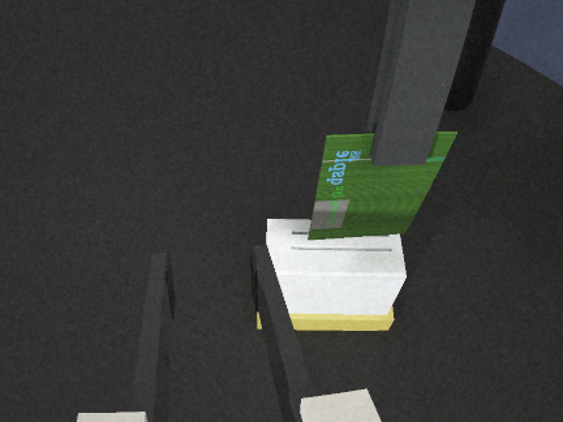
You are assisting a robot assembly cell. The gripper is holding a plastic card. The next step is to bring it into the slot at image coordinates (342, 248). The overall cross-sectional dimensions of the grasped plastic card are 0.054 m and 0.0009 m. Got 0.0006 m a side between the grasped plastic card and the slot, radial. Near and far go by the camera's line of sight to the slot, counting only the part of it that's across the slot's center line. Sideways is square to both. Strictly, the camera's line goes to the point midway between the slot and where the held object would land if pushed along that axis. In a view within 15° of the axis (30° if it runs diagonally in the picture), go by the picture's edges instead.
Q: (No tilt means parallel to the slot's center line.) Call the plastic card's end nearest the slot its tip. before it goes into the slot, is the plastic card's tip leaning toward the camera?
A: no
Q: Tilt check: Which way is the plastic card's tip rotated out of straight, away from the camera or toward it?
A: The tip is rotated 8° away from the camera.
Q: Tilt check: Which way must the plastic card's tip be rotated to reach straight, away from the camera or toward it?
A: The tip must be rotated 8° toward the camera.
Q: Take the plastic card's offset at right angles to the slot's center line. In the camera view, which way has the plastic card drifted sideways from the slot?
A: To the right
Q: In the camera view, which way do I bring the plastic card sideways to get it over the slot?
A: To the left
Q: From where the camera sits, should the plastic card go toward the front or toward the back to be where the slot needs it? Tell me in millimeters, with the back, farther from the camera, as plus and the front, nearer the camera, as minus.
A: -4.1 mm
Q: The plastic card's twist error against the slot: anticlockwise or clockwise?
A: The twist error is anticlockwise.
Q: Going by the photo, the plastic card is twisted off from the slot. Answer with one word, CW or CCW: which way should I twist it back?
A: CW
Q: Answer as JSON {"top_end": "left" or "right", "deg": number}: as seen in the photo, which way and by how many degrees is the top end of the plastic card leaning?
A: {"top_end": "right", "deg": 2}
